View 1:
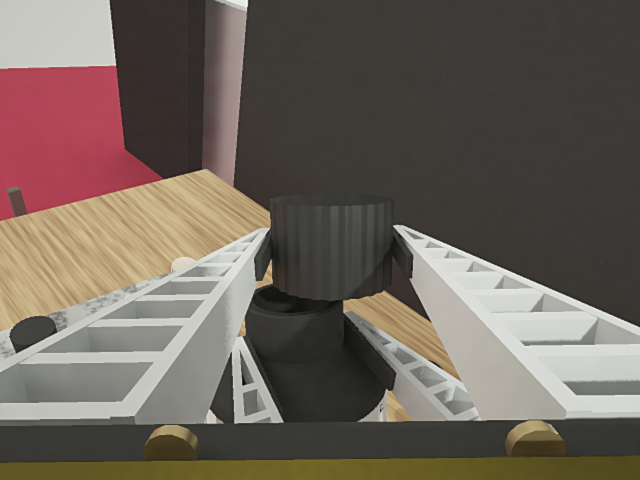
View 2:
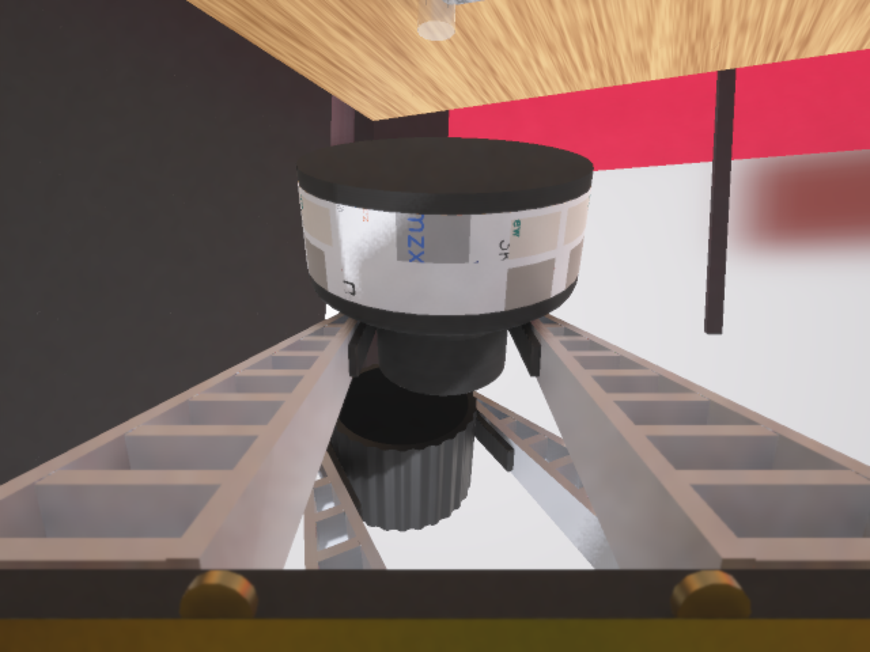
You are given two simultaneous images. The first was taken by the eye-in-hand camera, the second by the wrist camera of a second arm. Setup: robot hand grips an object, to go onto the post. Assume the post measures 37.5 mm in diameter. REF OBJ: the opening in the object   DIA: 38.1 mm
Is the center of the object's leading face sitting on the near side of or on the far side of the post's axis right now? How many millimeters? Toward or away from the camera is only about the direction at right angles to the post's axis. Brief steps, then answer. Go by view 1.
View 1: leading end at [331, 279], post at [293, 296]
View 2: leading end at [402, 400], post at [441, 360]
Let g be the gap along the axis, d the offset away from view 1's camera, and s the offset to the right in view 1
s ≈ 14.2 mm
In view 1 it looks 5.4 mm out along the axis: 0.93 g + 0.36 d - 0.02 s = 5.4
In view 2 it looks 11.7 mm out along the axis: 0.85 g - 0.48 d + 0.23 s = 11.7
Solving: g = 7.7 mm, d = -4.0 mm
Answer: 4.0 mm to the near side

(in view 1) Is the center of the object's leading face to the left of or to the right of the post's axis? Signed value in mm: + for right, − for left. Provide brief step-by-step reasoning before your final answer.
Leading end at [331, 279], post at [293, 296]
Gap along the axis ≈ 7.7 mm
Pushed straight on, it lands at [332, 299]
Its miss has a component of 38.2 px right
Scale that way ≈ 2.68 px/mm
Offset = 38.2 / 2.68 = 14.3 mm
Answer: 14.3

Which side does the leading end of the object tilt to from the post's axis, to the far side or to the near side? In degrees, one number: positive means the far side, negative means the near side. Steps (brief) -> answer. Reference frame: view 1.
Leading end at [331, 279]
20 mm back along its center line: [331, 225]
If it were straight, that would be at [330, 225]
The difference has a component of 0.2 px to the far side
At about 0.55 px/mm, that's 0.2 / 0.55 = 0.4 mm
Its tail end leans asin(0.4 / 20) = 1° that way, so its leading end points to the near side
Answer: -1
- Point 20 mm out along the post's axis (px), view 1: [291, 244]
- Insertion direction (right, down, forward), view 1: [0.02, 0.97, 0.22]
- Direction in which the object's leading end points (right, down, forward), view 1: [0.01, 0.98, 0.21]
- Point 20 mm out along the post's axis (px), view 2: [440, 414]
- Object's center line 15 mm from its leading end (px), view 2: [402, 440]
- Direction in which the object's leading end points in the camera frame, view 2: [0.03, -0.88, -0.48]
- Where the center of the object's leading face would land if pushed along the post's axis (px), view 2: [401, 378]

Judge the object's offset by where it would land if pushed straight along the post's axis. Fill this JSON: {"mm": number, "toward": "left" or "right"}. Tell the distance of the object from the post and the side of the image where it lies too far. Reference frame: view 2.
{"mm": 11.5, "toward": "left"}

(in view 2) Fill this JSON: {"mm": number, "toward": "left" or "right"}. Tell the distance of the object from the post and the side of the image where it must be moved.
{"mm": 11.5, "toward": "right"}

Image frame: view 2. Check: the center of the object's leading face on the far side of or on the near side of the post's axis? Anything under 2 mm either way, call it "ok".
Near side

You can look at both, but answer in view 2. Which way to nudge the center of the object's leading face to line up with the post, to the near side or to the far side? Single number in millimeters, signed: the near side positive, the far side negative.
-9.3
